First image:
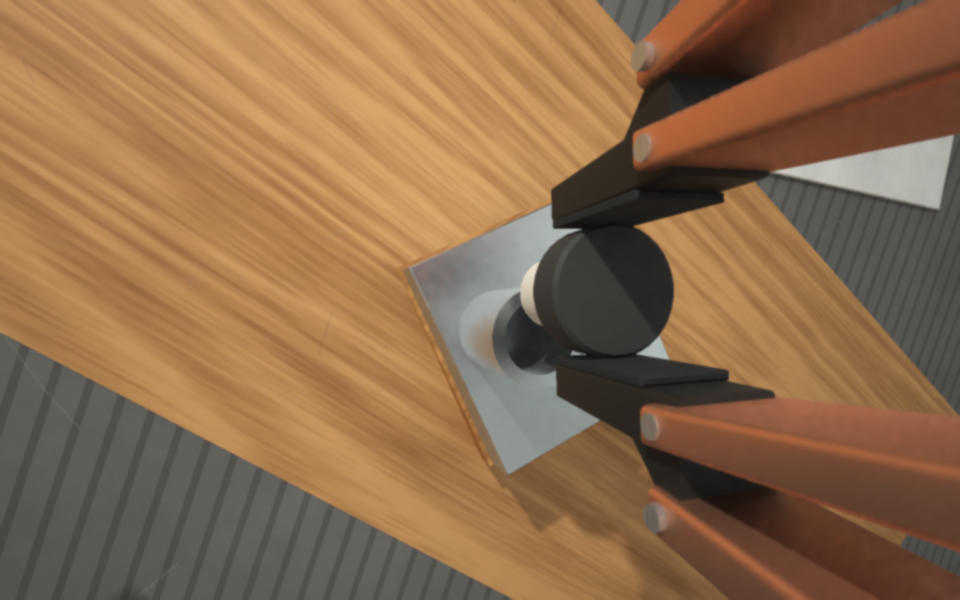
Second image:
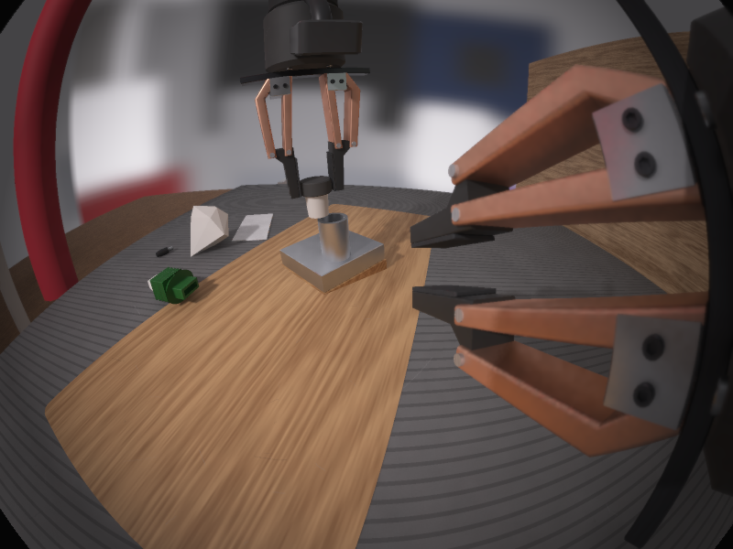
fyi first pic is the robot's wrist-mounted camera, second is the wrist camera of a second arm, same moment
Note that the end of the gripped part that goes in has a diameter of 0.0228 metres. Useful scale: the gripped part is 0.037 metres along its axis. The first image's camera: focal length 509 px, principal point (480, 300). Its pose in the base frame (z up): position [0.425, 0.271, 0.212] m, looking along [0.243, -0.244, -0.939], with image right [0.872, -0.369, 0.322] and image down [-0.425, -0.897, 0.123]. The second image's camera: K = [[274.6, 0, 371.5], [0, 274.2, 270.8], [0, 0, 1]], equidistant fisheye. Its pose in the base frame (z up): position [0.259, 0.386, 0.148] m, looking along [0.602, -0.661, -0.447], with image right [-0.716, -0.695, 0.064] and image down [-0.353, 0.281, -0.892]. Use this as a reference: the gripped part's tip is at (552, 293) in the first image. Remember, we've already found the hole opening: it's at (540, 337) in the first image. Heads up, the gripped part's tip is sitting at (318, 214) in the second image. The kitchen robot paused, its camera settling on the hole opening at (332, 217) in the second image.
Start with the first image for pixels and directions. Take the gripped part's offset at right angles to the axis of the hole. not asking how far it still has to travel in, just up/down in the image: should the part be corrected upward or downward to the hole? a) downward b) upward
a
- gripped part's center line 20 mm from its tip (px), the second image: (316, 196)
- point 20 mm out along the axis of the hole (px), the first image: (568, 342)
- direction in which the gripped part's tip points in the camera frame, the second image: [0.04, 0.84, 0.54]
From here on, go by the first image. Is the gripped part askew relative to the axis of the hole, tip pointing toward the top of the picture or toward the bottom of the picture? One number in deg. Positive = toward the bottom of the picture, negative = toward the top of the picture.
0
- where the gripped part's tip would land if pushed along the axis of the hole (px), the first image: (545, 293)
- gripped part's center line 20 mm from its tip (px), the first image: (582, 292)
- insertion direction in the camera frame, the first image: [-0.27, 0.01, 0.96]
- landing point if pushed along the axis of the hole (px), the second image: (319, 219)
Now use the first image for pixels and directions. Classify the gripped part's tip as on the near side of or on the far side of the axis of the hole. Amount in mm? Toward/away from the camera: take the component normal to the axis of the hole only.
far side, 0.6 mm
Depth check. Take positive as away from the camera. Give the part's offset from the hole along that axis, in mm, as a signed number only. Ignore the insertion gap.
+0.6
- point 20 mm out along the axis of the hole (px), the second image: (330, 199)
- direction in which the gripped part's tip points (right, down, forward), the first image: [-0.27, 0.01, 0.96]
